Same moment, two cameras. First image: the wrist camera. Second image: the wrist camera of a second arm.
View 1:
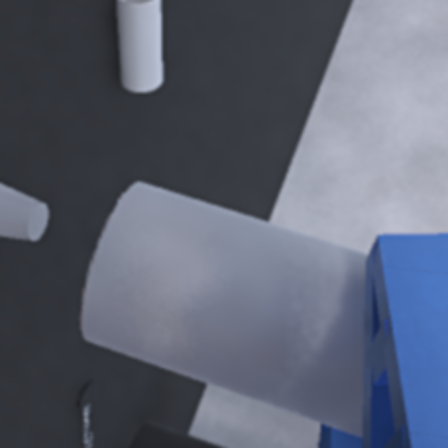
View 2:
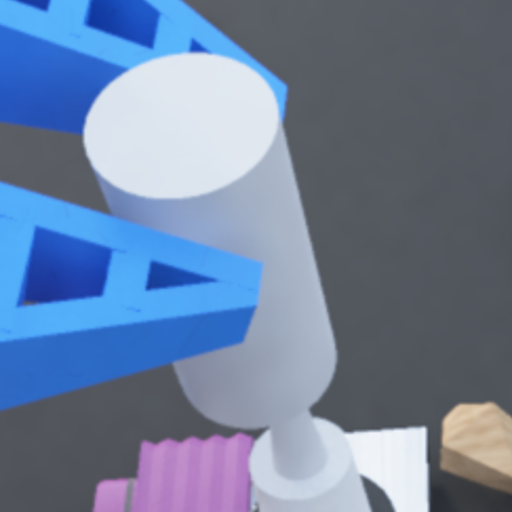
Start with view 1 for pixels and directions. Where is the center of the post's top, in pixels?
(38, 222)
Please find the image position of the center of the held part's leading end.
(113, 261)
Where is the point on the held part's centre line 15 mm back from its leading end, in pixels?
(252, 307)
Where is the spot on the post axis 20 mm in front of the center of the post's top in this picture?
(215, 274)
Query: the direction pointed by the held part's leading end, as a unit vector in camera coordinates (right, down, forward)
[-0.93, -0.31, 0.17]
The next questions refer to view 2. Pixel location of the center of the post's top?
(286, 405)
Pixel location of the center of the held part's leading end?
(258, 363)
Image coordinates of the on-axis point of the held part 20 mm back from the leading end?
(223, 254)
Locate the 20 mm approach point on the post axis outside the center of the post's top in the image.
(254, 290)
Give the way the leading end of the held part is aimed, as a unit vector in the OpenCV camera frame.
[0.00, 0.53, 0.85]
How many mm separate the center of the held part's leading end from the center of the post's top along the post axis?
9.2 mm
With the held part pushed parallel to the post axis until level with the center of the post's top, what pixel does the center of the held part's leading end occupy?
(273, 413)
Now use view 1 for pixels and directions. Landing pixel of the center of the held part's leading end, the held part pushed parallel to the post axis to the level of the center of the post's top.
(35, 238)
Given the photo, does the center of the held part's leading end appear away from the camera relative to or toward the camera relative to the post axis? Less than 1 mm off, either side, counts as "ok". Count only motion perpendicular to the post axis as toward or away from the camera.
ok
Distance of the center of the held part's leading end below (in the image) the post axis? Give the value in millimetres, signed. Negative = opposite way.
1.7
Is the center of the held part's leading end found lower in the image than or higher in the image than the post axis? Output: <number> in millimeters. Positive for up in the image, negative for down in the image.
-1.7
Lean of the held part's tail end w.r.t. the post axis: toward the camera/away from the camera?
away
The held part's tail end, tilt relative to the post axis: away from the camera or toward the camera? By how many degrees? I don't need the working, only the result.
6.2° away
